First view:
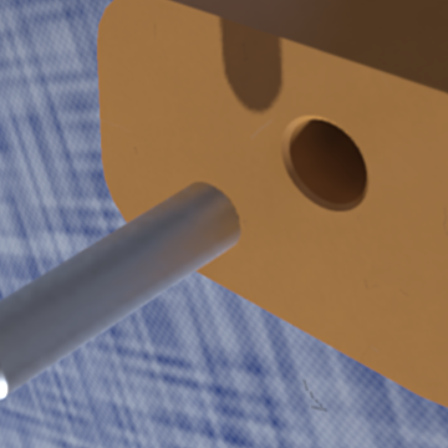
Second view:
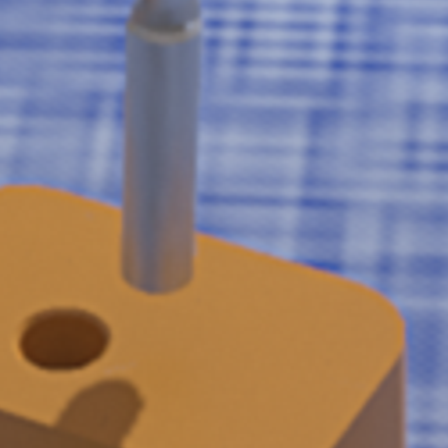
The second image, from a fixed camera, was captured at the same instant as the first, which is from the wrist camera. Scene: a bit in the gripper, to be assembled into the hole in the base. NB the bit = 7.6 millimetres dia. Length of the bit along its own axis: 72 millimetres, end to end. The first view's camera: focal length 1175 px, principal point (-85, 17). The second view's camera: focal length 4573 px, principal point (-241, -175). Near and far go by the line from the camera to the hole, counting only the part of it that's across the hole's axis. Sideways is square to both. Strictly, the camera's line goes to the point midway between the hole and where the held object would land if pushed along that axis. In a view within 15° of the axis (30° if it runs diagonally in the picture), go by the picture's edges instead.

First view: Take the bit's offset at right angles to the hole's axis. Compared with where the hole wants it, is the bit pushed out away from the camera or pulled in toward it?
Pushed out
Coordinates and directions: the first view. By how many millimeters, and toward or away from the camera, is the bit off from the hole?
10.1 mm away from the camera.
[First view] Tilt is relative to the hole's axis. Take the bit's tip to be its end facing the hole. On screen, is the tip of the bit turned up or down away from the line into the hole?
up
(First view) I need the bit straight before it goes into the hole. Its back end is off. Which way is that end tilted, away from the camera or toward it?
Away from the camera.
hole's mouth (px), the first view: (323, 163)
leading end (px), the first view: (217, 211)
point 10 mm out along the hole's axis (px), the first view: (258, 202)
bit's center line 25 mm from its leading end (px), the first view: (36, 326)
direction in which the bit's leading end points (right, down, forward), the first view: [0.81, -0.36, 0.46]
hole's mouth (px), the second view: (62, 339)
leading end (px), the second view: (156, 277)
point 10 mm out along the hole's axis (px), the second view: (57, 265)
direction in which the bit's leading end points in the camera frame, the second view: [0.02, 0.85, 0.52]
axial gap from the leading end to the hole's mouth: 6.6 mm
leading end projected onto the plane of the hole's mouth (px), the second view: (158, 326)
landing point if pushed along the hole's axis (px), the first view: (258, 187)
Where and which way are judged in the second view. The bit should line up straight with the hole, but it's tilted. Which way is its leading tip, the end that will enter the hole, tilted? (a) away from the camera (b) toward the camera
b
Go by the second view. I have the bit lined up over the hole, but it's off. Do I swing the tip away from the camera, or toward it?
Away from the camera.
